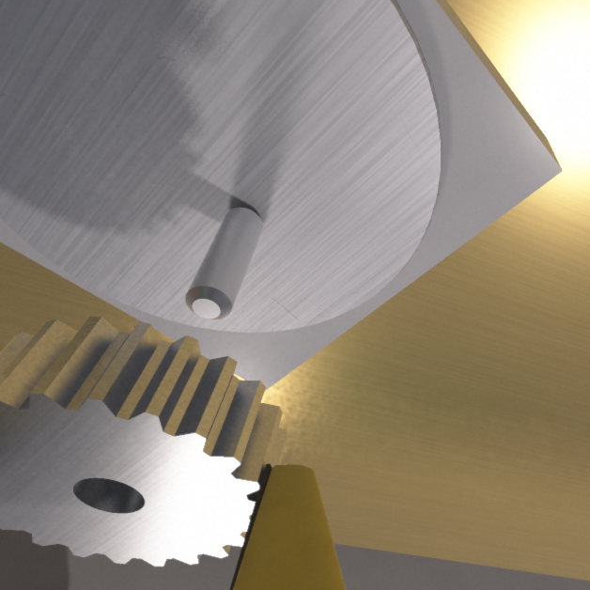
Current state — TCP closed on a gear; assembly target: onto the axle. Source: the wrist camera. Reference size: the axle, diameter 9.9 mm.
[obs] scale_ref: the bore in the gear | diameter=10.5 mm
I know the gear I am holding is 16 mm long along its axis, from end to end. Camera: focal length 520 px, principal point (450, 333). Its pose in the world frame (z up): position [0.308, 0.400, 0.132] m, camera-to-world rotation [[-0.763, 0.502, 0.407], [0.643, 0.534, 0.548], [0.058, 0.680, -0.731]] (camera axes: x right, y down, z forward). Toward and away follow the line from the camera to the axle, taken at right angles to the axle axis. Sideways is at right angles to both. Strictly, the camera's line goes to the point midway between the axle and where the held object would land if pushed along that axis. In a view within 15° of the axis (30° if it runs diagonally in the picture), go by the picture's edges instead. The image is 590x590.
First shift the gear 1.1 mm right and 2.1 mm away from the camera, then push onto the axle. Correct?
Not yet. That move goes the wrong way. Swing the gear's rear end 3° right, pivoting on its leading end. Move the gear 1.1 mm right and 2.1 mm towards the camera. Then slide it straight on.
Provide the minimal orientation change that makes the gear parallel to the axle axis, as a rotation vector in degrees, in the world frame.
[-3, -1, 0]
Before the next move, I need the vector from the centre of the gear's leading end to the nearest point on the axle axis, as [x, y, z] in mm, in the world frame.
[-2.3, 0.5, 0.0]
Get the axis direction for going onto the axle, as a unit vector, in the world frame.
[0.00, 0.00, -1.00]
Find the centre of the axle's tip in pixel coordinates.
(206, 308)
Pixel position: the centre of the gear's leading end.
(149, 419)
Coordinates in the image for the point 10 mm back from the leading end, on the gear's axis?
(125, 466)
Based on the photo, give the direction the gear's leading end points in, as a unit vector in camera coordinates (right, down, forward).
[-0.02, -0.66, 0.75]
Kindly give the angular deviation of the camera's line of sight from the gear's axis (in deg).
56
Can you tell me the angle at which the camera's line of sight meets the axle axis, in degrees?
44
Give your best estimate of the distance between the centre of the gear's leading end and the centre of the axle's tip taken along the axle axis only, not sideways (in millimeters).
29.8
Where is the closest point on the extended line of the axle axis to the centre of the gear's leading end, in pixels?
(159, 415)
